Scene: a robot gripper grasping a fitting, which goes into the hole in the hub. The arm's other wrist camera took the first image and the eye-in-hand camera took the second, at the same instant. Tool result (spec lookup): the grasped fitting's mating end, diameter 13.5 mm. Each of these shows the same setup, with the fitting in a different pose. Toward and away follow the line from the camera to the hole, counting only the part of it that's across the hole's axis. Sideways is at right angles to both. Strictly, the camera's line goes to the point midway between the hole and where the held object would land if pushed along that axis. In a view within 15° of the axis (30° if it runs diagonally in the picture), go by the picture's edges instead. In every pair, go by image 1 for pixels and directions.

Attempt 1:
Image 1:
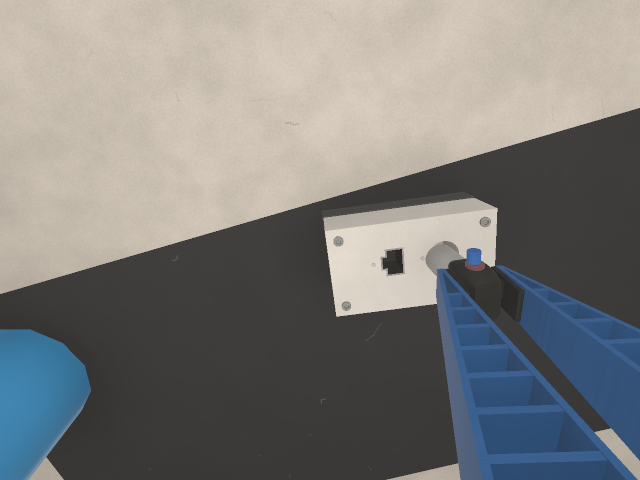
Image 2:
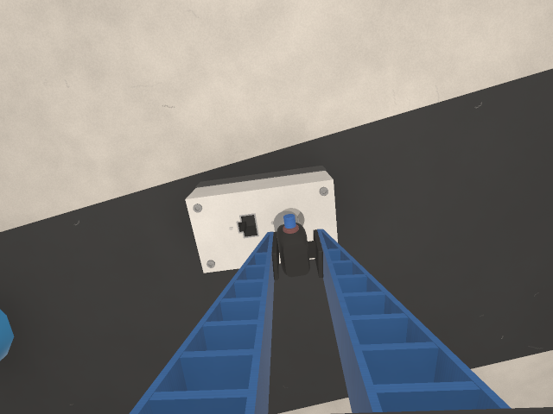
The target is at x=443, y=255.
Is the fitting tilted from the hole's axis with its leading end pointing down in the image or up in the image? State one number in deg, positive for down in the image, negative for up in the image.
0
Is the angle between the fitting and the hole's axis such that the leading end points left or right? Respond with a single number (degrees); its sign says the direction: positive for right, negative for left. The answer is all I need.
-3
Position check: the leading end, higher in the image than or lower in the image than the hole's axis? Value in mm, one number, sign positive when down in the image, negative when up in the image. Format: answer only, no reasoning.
0
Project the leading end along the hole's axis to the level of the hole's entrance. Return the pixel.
x=437, y=255

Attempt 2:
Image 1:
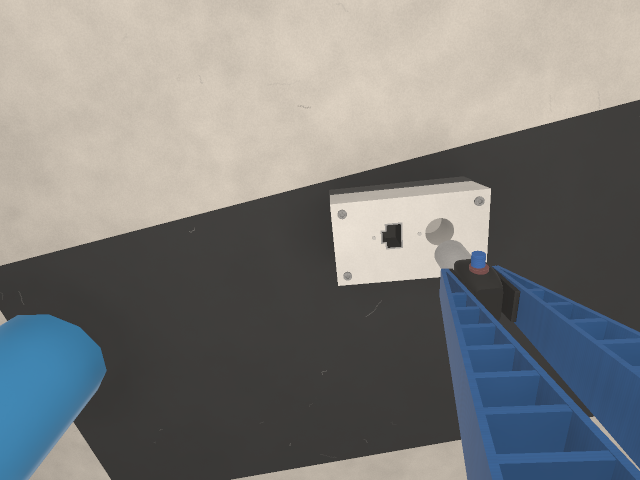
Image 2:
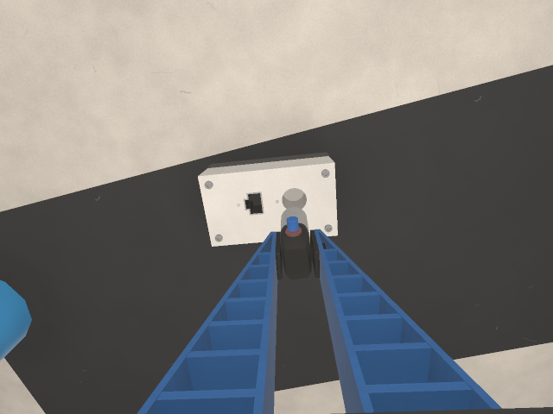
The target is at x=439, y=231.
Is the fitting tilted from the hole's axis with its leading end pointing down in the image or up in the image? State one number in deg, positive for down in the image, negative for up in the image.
-5
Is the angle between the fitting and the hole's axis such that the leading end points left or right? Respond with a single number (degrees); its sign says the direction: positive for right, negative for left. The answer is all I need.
0
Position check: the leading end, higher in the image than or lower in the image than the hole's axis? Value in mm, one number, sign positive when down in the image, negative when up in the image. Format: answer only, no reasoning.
4
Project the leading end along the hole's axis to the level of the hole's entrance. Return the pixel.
x=437, y=240

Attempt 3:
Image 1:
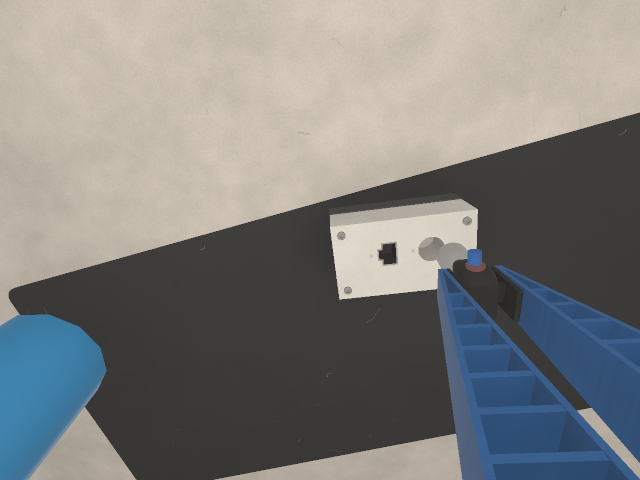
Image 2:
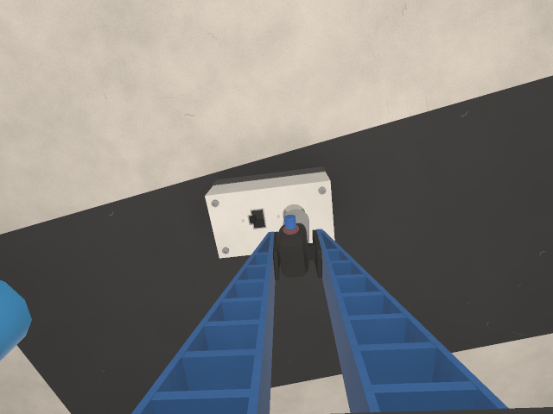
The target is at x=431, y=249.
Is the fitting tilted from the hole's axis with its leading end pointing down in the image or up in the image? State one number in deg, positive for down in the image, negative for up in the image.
-1
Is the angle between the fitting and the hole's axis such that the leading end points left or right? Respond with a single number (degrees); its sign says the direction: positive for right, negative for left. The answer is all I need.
5
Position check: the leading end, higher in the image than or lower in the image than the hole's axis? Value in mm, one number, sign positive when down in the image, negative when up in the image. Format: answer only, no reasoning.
-8
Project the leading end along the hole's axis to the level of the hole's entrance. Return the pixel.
x=433, y=235

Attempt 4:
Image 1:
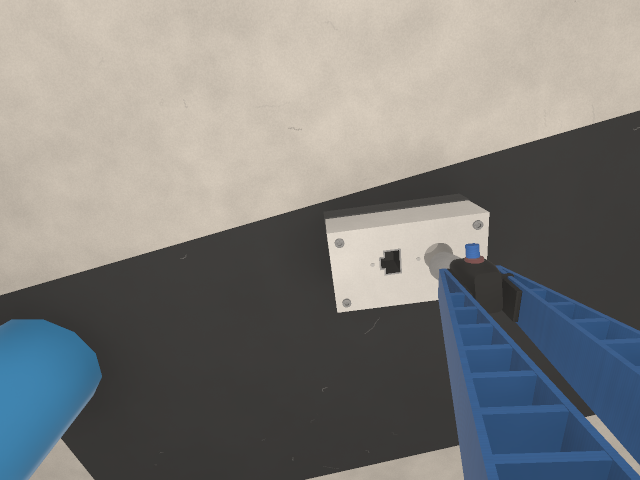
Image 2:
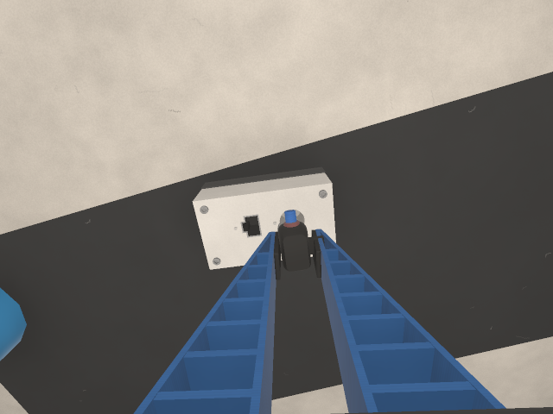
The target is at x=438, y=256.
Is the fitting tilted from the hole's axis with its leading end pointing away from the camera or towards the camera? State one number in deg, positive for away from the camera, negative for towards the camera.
9
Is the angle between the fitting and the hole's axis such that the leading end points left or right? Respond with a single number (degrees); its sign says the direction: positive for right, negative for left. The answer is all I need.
-8
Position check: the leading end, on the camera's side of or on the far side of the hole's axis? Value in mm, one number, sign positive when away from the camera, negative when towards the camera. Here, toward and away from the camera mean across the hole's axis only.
-2
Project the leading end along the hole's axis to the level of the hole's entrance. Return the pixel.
x=434, y=255

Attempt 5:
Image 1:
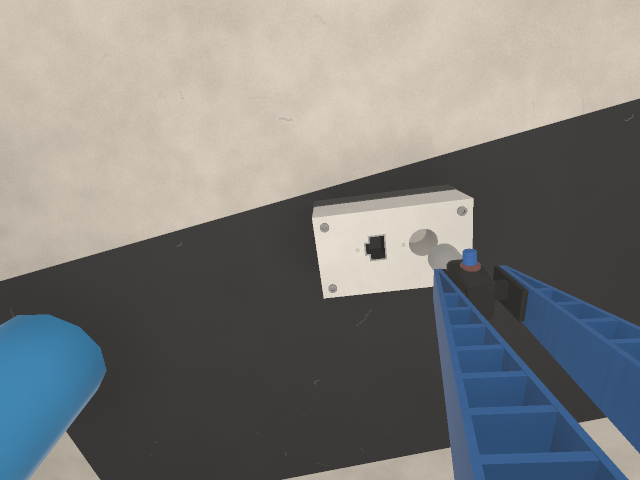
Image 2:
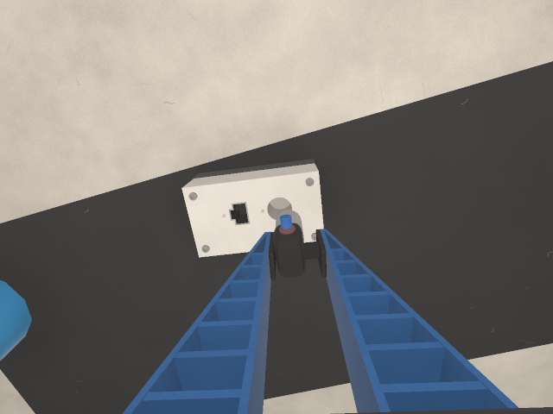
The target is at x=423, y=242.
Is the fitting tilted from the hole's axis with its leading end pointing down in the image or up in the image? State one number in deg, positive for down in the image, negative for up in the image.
-1
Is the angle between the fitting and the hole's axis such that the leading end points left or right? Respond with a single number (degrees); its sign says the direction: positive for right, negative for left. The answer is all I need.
0
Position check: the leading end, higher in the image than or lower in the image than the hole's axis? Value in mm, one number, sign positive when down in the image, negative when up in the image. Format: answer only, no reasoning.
2
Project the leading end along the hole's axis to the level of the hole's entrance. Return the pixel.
x=432, y=245
